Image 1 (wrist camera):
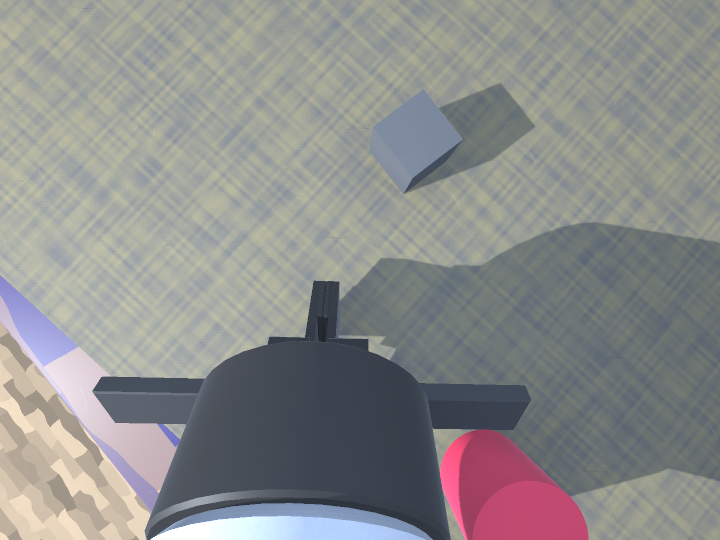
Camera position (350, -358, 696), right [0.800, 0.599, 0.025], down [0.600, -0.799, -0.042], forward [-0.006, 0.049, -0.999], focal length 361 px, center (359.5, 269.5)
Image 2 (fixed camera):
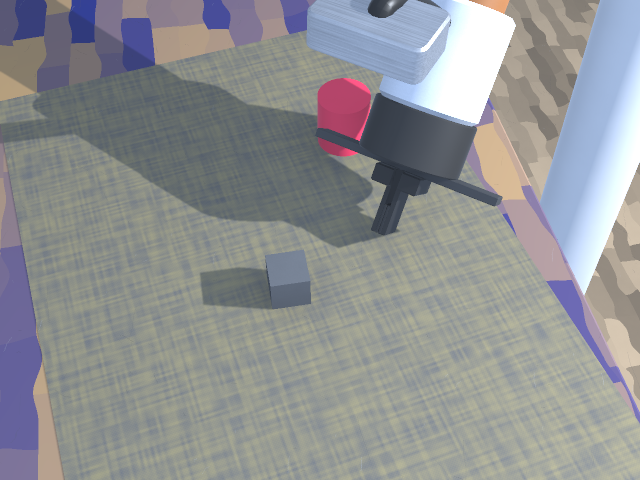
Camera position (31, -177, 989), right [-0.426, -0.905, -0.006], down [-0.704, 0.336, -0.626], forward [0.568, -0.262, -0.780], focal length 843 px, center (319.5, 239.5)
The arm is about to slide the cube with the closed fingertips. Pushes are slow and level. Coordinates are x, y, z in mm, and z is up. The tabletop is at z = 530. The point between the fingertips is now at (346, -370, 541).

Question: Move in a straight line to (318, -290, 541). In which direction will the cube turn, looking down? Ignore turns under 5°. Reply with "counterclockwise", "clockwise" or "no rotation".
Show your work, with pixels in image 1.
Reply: The push goes from (327, 301) to (384, 117).
In image 1, it goes mostly up.
The center of mass is at (412, 145).
The push's line passes left of the center of mass.
Pushing up, left of the center of mass, turns it clockwise.
Answer: clockwise
